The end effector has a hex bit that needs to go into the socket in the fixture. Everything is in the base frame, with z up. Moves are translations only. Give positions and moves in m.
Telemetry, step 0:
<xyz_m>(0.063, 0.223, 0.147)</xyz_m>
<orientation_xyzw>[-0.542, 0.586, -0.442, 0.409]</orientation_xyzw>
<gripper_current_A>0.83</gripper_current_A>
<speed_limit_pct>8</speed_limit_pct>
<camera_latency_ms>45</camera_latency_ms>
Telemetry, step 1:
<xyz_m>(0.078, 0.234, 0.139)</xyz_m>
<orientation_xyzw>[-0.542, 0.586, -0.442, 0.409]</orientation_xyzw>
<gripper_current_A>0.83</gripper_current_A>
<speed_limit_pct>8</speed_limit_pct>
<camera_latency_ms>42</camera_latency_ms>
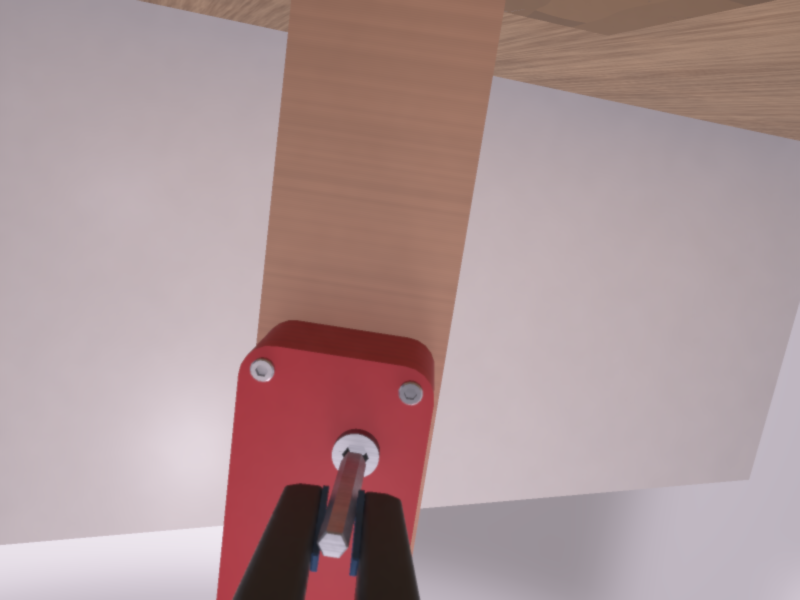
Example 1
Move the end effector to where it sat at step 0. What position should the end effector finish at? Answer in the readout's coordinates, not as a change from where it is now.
(0.063, 0.223, 0.147)
